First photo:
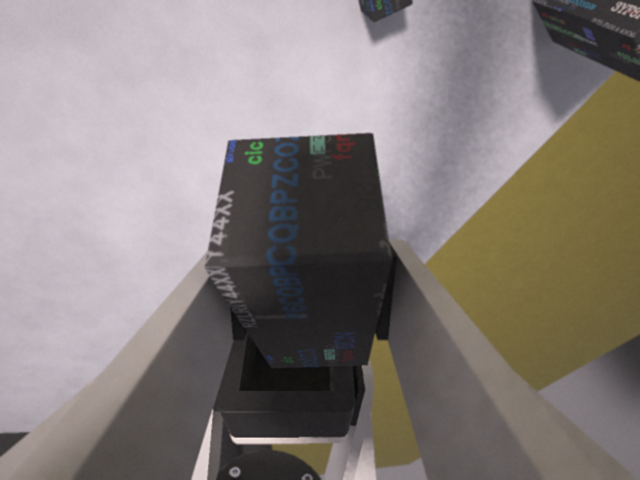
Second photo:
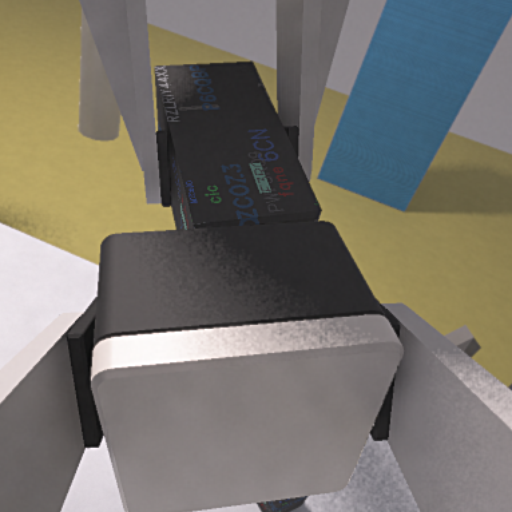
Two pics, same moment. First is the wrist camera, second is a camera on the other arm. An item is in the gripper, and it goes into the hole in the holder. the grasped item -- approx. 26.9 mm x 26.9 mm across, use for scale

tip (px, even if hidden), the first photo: x=318, y=321
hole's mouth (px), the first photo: x=289, y=347
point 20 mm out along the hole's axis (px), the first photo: x=286, y=313
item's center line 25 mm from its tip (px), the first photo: x=313, y=285
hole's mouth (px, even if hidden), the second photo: x=219, y=313
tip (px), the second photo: x=252, y=263
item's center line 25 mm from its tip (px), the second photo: x=228, y=188
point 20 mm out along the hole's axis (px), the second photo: x=207, y=252
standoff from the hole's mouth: 15.1 mm
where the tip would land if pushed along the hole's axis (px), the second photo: x=267, y=310
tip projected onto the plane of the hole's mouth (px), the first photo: x=318, y=346
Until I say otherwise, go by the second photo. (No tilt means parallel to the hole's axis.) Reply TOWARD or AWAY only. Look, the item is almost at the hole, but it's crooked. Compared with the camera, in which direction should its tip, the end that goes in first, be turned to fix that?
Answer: TOWARD
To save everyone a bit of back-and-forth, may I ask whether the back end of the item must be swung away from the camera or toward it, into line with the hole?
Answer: Away
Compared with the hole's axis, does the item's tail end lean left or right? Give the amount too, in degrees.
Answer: 1° left
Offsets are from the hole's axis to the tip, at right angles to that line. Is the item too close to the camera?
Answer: No.
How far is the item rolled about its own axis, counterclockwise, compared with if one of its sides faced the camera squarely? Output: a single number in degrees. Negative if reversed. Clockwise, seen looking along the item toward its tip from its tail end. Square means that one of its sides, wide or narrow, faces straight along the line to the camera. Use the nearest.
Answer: 18
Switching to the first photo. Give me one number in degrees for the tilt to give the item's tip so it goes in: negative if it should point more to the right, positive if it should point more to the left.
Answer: +5°
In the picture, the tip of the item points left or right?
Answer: right
